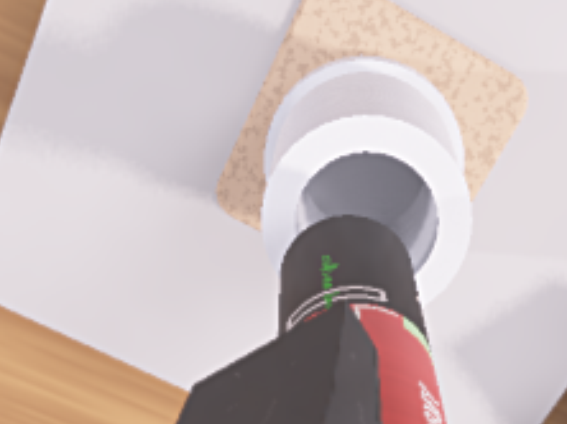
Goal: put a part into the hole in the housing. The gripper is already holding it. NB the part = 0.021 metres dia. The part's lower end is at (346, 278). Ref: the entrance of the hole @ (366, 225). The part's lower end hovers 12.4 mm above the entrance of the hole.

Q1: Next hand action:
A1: Tilt the part's tail end 2° left and 4° towards the camera, pivoting on its leading end. Move the part 3 mm right and 4 mm towards the camera. Then push it straight in.

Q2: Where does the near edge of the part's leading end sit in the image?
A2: (345, 214)

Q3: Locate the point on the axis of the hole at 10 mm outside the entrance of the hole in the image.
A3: (367, 245)

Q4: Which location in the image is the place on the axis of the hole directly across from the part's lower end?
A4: (367, 250)

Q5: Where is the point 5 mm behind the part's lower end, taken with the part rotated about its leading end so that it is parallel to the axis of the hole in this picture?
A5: (346, 290)

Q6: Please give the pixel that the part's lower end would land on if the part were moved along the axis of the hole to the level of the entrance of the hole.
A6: (346, 251)
